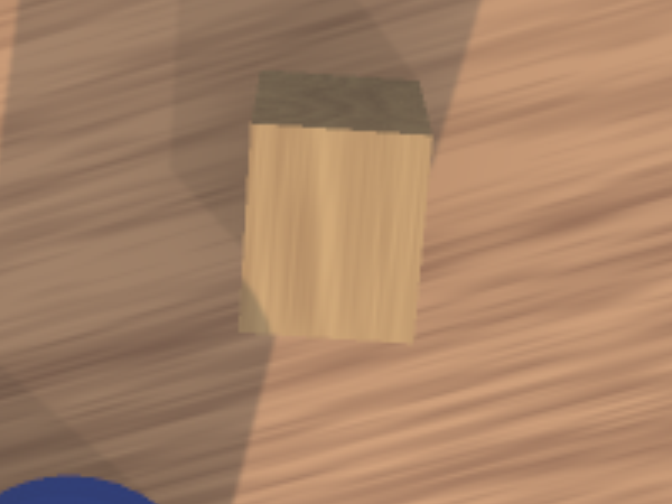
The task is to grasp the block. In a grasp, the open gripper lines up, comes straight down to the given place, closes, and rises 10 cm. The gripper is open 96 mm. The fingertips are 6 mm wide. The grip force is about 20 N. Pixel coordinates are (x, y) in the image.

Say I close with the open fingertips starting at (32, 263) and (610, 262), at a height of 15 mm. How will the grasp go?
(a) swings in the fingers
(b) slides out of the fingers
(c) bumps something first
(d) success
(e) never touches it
d
